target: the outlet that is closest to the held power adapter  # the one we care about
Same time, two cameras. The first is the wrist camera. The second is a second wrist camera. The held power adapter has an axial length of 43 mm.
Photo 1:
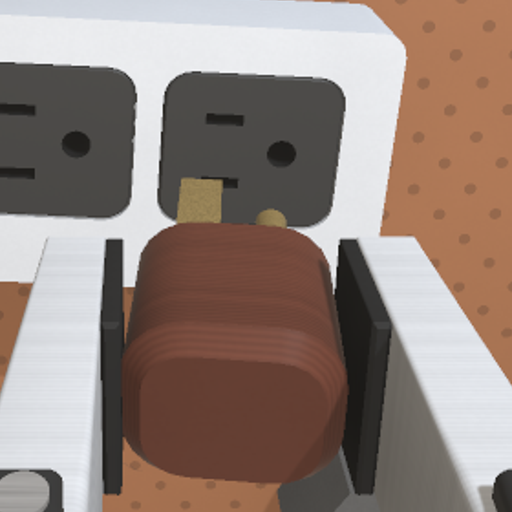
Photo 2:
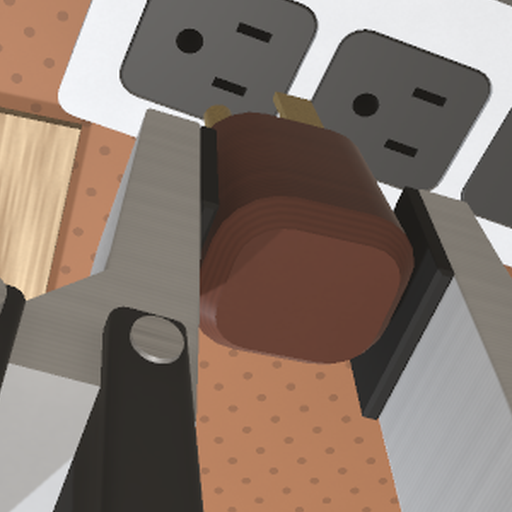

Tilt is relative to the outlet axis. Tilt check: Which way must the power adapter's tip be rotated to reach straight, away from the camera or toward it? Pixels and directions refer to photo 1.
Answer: The tip must be rotated 1.9° away from the camera.
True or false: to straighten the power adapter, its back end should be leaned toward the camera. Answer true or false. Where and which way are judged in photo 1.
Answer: true
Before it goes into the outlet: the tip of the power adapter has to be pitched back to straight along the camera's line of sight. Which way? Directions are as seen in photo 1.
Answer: Away from the lens
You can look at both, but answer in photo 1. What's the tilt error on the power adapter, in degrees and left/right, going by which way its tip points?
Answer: 6.5° right
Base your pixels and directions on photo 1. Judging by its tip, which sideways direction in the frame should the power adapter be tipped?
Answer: Left
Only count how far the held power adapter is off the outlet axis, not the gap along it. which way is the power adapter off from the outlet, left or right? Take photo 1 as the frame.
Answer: left
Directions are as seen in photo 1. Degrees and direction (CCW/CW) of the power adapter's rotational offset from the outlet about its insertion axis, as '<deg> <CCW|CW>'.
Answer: 3.0 CCW
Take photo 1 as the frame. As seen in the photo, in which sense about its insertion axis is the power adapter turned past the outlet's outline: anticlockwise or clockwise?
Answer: anticlockwise
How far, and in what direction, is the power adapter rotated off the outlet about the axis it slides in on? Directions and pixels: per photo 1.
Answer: 3.0 degrees counterclockwise
